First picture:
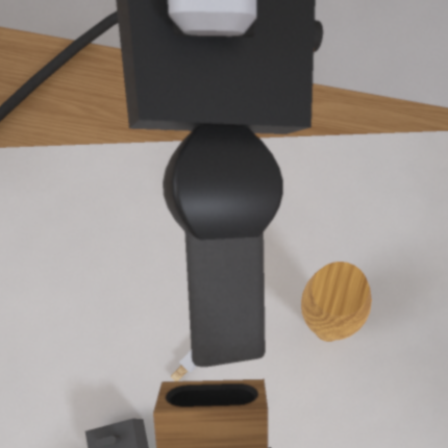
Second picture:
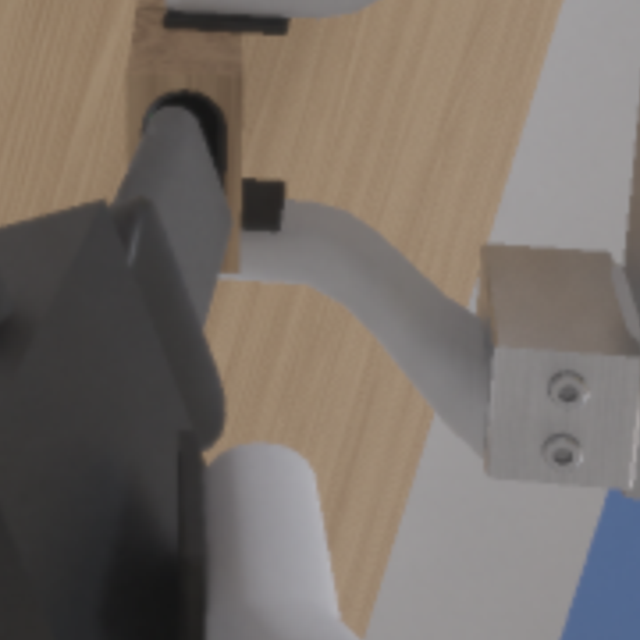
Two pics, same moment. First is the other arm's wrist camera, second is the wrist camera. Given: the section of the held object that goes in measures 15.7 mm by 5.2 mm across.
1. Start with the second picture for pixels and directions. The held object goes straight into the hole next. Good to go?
No. Swing the held object's rear end 7.5° right, pivoting on its leading end. Roll it 20.2° clockwise, as seen from its rear end. Move the held object 0.8 mm left and 3.9 mm to the far side. Then slide it straight in.

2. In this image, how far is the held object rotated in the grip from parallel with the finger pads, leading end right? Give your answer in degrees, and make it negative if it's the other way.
9.5

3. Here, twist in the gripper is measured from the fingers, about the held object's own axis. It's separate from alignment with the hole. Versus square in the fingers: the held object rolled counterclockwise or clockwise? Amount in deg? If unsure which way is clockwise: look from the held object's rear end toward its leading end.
counterclockwise, 20.3°
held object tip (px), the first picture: x=229, y=359
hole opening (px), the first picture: x=212, y=394
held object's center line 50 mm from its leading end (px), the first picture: x=220, y=95
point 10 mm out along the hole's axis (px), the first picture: x=210, y=352
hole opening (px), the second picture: x=183, y=175
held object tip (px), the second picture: x=191, y=173
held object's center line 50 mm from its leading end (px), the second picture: x=96, y=437
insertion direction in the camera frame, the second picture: [0.02, -0.26, 0.97]
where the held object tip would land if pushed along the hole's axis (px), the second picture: x=192, y=142
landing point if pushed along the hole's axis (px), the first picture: x=230, y=396

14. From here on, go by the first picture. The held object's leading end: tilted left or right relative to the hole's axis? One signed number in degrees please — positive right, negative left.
0.4
